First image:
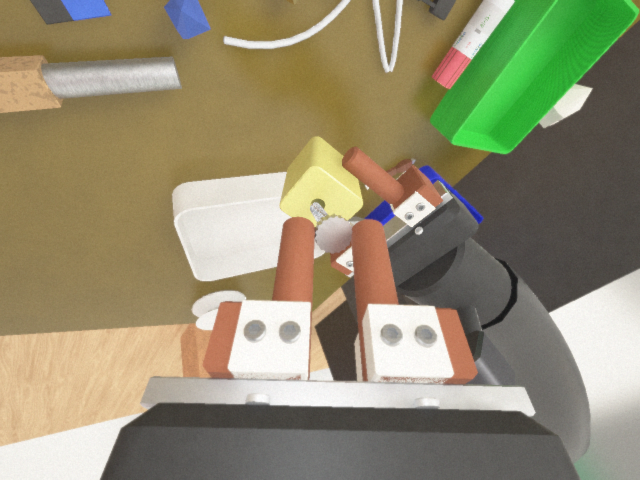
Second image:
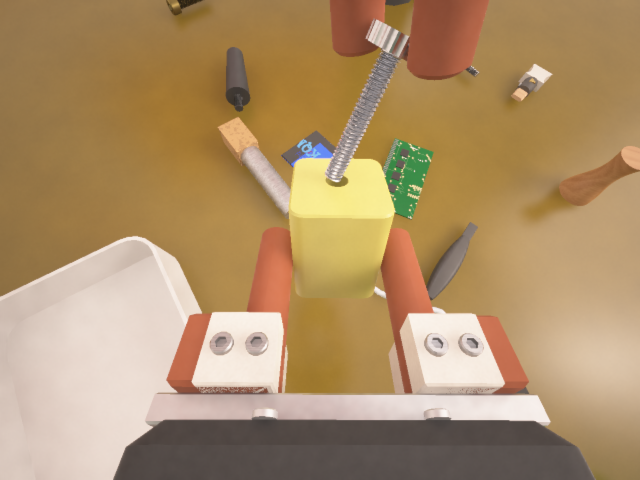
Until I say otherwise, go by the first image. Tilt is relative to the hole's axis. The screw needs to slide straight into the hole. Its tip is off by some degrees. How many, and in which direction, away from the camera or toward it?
18.4 degrees, away from the camera.
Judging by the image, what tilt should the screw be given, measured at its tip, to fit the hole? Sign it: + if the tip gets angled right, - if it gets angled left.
10.6°
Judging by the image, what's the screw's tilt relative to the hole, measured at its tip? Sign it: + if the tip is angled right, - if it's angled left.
-10.6°
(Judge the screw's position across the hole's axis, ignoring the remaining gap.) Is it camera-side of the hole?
No.
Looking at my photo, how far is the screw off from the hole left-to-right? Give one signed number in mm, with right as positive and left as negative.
-1.1 mm
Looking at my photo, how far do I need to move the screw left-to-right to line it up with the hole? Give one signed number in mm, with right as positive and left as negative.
+1.1 mm
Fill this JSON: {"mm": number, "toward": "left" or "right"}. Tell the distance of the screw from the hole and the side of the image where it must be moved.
{"mm": 1.1, "toward": "right"}
